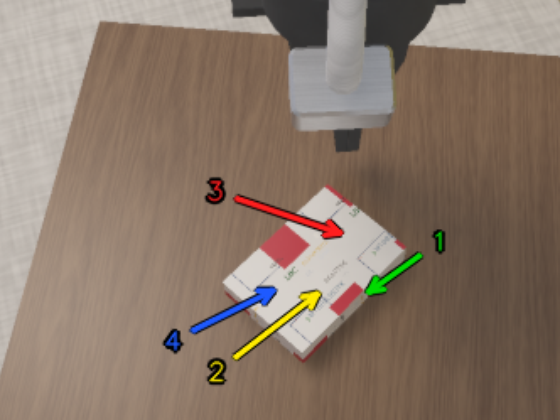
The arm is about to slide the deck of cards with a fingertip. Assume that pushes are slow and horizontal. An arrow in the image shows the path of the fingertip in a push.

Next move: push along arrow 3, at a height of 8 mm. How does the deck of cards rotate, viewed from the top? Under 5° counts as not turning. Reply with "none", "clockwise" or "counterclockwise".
clockwise
